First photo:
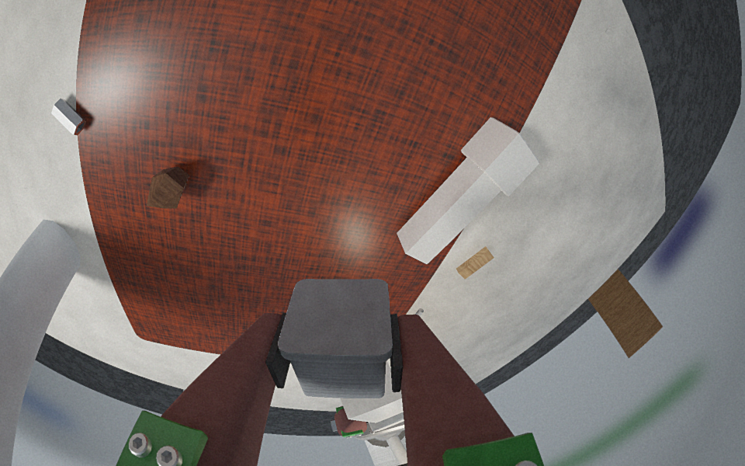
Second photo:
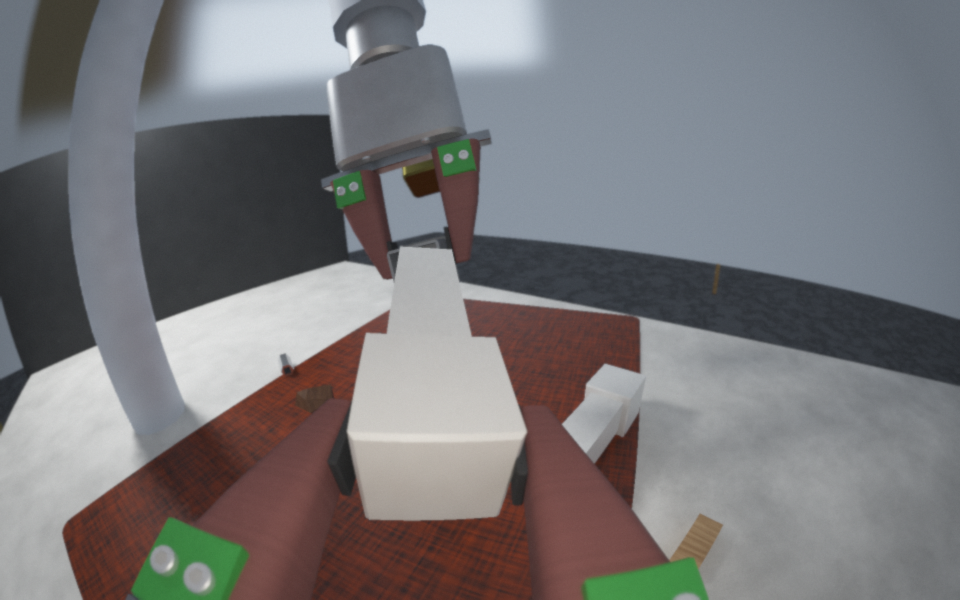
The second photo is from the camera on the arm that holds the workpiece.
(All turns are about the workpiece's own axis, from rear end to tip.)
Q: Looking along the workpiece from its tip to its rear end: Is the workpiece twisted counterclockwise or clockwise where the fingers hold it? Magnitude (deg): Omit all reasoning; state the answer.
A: 7° counterclockwise
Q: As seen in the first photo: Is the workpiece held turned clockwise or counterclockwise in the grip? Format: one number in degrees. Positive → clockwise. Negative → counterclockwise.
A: -7
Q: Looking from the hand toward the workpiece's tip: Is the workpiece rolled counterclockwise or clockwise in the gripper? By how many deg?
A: 7° clockwise
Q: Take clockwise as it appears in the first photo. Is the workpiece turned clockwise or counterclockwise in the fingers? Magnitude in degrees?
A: 7° counterclockwise
